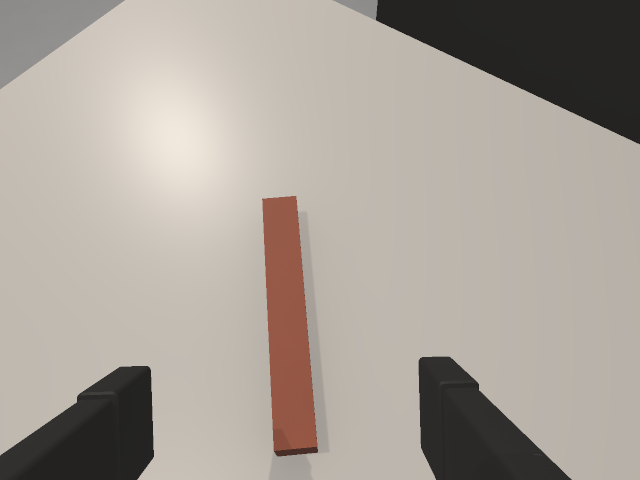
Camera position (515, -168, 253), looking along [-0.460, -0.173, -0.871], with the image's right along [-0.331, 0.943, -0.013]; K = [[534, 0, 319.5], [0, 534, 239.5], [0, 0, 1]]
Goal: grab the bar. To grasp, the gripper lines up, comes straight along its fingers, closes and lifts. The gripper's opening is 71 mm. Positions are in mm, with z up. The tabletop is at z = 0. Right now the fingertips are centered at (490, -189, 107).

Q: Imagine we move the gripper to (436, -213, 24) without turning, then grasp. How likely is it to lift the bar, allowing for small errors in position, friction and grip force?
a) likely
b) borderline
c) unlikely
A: b

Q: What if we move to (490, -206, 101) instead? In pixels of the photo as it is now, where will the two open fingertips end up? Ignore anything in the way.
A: (104, 396) and (356, 388)

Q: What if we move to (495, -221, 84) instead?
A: (71, 408) and (300, 400)
